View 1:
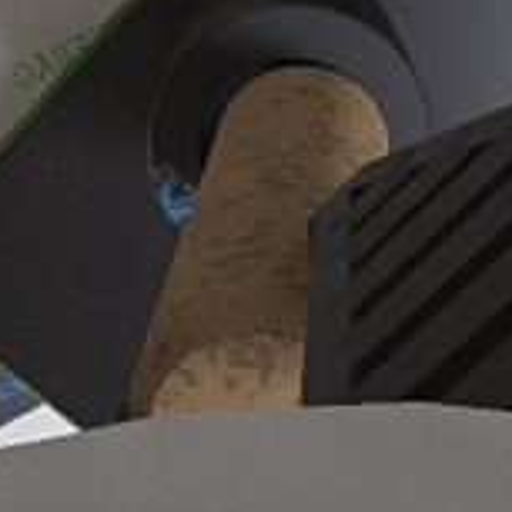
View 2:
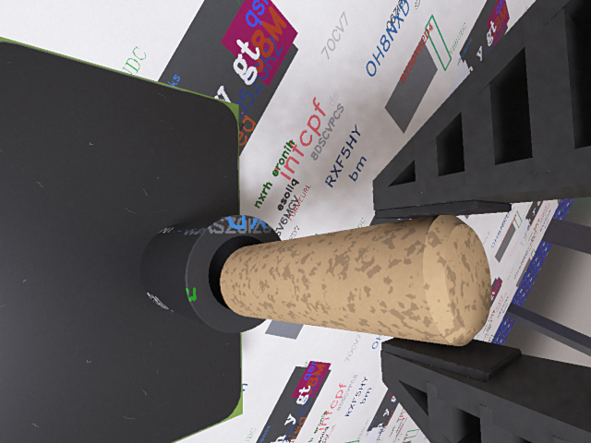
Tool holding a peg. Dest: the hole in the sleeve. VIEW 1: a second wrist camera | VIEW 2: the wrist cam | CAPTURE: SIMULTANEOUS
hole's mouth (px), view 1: (290, 149)
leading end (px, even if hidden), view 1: (302, 143)
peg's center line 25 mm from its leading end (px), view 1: (291, 226)
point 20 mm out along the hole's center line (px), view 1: (291, 201)
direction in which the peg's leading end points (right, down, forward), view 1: [0.10, -0.44, 0.89]
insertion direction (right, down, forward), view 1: [0.03, -0.39, 0.92]
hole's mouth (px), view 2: (243, 272)
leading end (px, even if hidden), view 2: (248, 280)
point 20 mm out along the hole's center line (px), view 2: (284, 277)
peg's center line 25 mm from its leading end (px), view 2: (305, 279)
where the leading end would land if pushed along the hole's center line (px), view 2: (243, 279)
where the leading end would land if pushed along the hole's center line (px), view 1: (302, 137)
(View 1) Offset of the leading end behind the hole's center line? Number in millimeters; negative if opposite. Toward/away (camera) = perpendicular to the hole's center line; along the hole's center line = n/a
-1.4
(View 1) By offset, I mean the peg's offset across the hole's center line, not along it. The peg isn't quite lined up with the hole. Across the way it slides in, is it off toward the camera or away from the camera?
toward
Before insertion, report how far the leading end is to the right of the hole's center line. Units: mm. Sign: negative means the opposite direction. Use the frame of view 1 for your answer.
1.5
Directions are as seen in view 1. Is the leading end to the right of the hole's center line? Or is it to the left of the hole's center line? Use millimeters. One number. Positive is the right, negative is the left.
1.5
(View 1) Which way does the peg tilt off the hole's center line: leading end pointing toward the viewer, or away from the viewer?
toward
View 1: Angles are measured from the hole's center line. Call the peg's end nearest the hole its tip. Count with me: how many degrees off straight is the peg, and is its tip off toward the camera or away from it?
3.2 degrees, toward the camera.
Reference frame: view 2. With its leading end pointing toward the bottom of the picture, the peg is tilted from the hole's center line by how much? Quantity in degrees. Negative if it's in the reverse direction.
4.9
